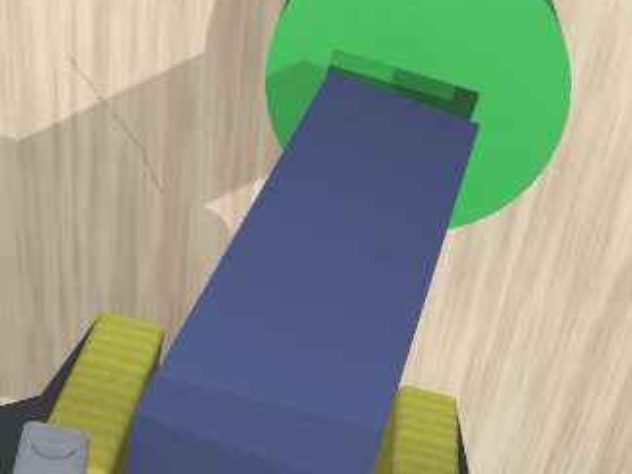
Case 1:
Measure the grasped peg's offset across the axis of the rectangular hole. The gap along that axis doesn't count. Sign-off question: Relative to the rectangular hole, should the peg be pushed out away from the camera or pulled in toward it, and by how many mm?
Out away from the camera, 1.0 mm

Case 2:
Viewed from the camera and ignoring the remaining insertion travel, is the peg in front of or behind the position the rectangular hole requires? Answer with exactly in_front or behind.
in_front

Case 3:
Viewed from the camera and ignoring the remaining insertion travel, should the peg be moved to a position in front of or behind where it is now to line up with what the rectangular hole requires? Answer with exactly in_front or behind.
behind

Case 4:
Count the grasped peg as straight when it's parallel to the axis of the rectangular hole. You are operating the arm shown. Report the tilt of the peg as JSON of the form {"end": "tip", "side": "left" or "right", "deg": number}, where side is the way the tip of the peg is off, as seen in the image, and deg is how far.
{"end": "tip", "side": "right", "deg": 10}

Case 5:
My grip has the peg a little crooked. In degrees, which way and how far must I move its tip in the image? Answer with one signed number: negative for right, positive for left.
10°

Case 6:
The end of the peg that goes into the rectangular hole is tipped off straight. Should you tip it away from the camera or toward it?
away
